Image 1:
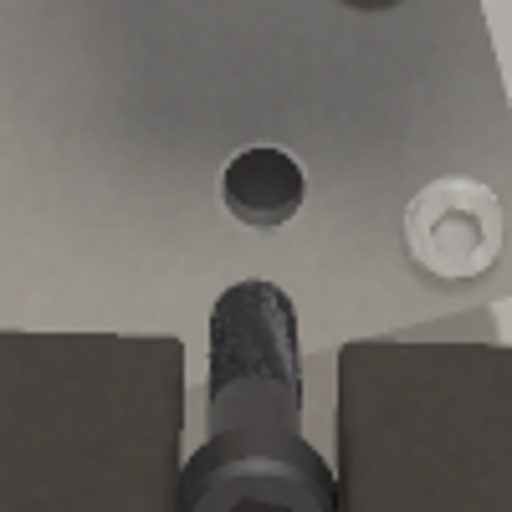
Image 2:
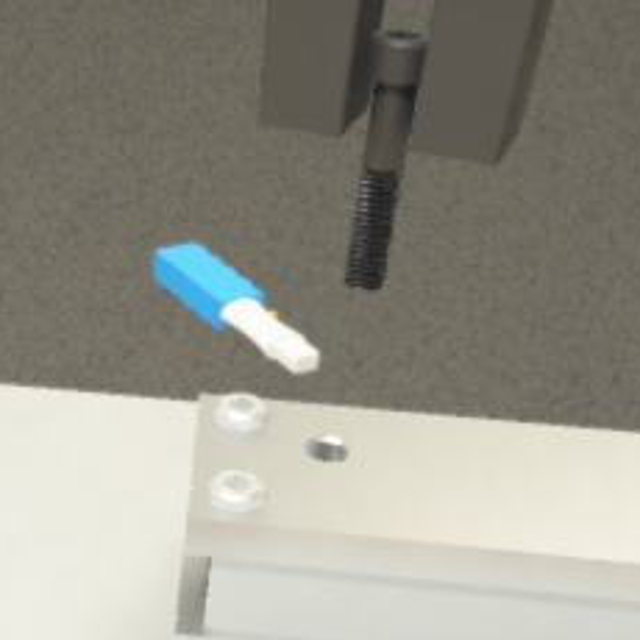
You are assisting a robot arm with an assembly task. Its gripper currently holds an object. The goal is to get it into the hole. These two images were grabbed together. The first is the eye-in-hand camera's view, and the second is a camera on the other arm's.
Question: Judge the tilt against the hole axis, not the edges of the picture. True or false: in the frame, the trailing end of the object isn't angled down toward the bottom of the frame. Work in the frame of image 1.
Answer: False

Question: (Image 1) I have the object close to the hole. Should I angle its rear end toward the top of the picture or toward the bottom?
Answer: Top

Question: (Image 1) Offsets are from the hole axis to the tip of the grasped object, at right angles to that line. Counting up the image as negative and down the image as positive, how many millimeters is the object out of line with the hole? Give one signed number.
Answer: +2.7 mm

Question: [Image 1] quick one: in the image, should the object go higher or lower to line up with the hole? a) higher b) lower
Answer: a

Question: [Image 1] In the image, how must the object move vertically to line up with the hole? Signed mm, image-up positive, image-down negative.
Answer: +2.7 mm
